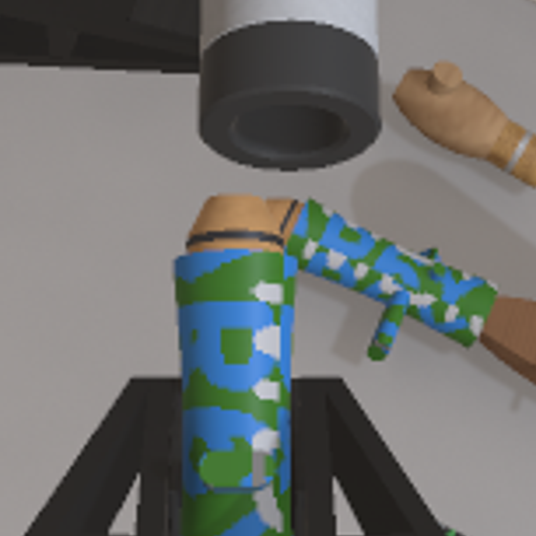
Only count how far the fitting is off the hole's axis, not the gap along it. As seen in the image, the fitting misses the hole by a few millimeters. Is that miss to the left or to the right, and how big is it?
To the left, 5 mm
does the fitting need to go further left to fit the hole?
no
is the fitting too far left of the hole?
yes
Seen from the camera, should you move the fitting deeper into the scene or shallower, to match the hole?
Shallower
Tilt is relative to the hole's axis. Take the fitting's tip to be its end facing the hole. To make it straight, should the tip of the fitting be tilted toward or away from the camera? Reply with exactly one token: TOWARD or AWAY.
AWAY
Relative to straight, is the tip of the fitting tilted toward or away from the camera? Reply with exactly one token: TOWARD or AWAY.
TOWARD
